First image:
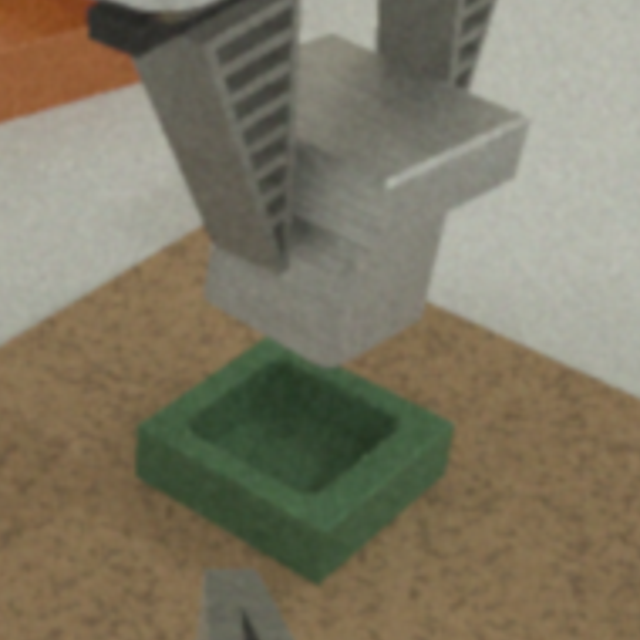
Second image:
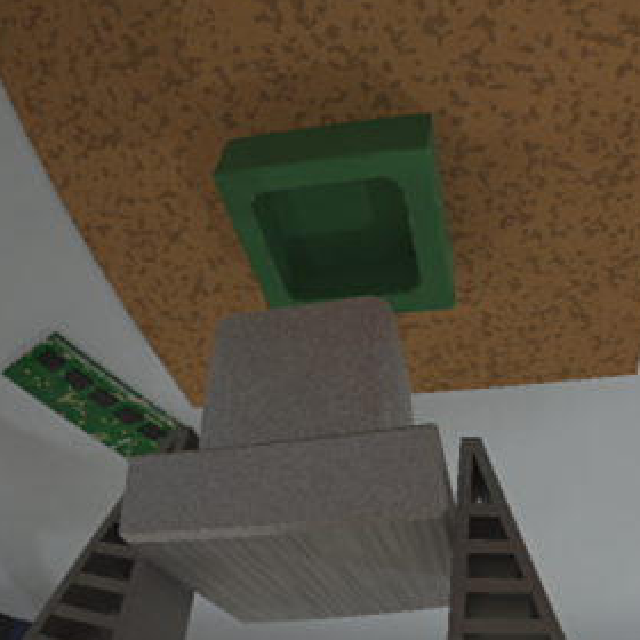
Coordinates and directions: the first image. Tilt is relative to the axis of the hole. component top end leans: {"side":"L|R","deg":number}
{"side":"R","deg":4}

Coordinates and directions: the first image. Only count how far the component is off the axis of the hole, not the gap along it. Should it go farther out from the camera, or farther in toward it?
Farther out from the camera, 1.9 mm.

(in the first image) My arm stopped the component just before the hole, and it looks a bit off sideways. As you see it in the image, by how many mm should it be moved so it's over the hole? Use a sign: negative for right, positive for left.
+1.2 mm

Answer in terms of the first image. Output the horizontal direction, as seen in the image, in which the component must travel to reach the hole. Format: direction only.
left

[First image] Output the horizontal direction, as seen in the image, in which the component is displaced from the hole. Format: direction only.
right

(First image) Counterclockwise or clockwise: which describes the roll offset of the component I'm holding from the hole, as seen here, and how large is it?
Clockwise, 2°.

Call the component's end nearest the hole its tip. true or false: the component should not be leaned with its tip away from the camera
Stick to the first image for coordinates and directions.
false

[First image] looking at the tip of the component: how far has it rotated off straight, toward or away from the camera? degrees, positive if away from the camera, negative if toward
-3°
